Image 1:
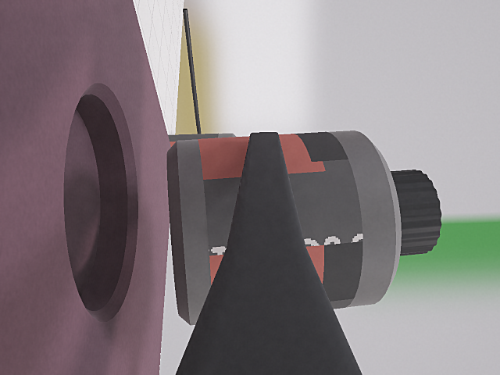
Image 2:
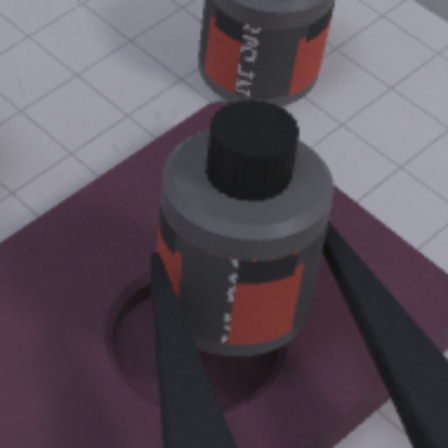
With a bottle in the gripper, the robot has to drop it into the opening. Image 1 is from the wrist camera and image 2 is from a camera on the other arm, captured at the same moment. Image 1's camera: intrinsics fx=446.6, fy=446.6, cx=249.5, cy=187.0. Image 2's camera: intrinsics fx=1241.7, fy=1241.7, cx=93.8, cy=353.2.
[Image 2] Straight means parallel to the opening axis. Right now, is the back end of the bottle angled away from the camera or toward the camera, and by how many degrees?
Away from the camera, 8 degrees

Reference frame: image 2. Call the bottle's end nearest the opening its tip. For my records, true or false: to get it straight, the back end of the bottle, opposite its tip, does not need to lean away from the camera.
True

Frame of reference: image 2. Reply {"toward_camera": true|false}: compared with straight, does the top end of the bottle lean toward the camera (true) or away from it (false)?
{"toward_camera": false}

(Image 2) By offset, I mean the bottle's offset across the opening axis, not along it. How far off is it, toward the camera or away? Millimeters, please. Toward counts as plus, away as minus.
-3.1 mm

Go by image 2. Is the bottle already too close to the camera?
No

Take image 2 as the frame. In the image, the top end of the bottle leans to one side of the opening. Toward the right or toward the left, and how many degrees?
Toward the left, 2°

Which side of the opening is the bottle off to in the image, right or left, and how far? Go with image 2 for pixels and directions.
Right, 7.0 mm

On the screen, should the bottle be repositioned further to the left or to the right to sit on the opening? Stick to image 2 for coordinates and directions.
It should be repositioned further to the left.
